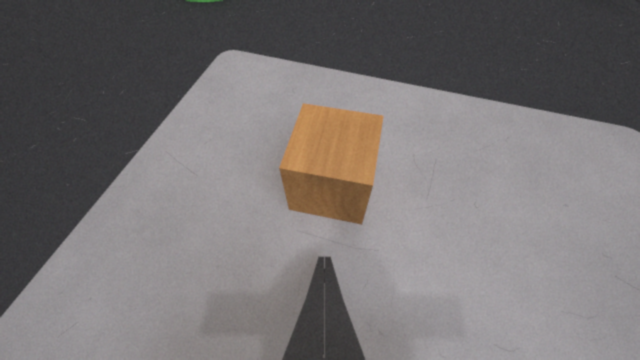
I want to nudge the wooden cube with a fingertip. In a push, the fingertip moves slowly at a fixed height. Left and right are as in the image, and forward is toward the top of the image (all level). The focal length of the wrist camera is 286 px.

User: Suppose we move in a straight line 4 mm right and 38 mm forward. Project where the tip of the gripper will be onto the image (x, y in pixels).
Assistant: (331, 196)

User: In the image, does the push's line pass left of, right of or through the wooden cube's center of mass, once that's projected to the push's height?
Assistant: Through it

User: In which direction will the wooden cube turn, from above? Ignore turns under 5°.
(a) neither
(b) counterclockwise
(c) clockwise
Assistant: a
